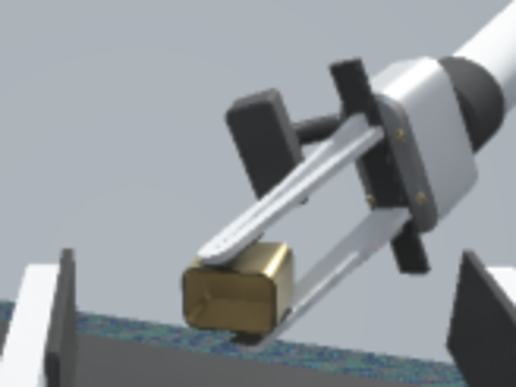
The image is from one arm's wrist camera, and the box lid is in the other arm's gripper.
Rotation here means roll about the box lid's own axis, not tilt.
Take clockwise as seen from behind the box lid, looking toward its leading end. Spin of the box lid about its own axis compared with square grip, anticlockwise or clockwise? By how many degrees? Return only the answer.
18° anticlockwise
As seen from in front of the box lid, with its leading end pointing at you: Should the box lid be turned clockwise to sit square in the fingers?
No
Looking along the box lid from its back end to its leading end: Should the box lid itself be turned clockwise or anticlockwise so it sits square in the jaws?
Clockwise
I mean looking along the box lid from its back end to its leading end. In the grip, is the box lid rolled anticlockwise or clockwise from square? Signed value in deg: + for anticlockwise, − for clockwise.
18
